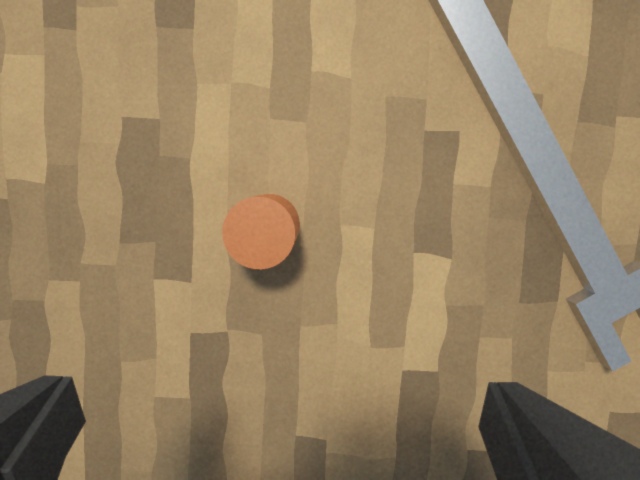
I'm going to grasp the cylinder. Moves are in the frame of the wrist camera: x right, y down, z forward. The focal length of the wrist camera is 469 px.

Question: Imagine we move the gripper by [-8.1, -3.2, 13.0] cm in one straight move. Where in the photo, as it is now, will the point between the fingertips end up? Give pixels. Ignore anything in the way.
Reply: [149, 256]

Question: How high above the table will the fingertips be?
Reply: 2.9 cm

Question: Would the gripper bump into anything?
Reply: Yes.
